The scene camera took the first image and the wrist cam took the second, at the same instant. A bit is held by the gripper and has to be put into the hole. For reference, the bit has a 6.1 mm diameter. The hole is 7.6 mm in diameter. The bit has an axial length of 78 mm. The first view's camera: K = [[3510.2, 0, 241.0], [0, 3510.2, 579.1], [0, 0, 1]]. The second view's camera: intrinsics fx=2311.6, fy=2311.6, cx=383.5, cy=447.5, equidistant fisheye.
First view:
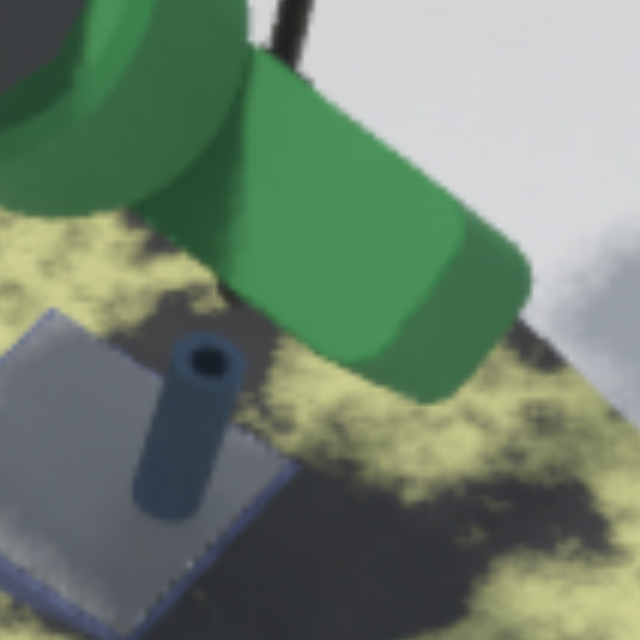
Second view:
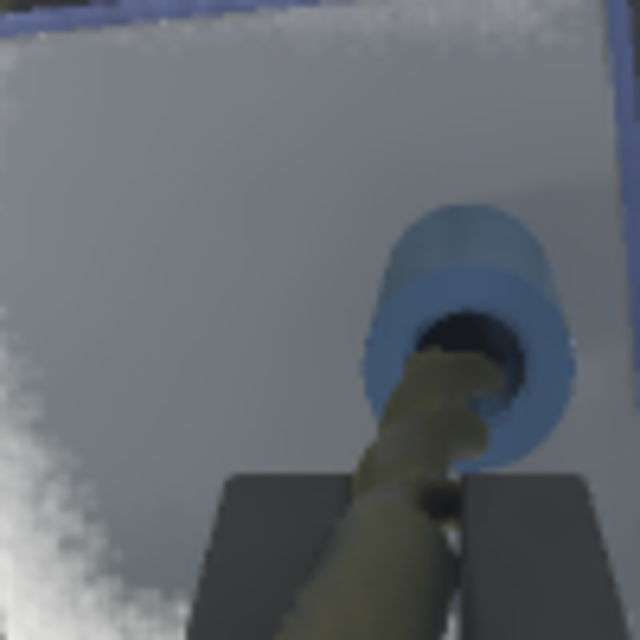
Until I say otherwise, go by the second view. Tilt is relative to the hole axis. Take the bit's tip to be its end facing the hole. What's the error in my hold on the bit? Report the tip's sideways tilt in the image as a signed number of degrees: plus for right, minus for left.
3°

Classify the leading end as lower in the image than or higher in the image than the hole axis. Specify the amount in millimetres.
2.2 mm higher

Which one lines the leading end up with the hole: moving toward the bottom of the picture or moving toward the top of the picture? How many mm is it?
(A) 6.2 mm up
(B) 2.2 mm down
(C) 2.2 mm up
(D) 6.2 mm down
B

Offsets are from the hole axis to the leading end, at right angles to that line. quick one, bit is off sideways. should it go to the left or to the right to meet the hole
to the right
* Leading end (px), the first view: (229, 299)
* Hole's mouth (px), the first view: (209, 360)
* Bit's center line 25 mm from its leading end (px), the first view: (251, 201)
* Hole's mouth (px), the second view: (468, 369)
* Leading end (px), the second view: (454, 375)
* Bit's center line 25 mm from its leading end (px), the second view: (421, 470)
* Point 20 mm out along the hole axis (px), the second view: (469, 428)
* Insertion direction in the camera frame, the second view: [0.03, -0.21, 0.98]
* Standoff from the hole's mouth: 14.6 mm
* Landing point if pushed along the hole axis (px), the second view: (455, 337)
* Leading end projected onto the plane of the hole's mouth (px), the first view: (212, 351)
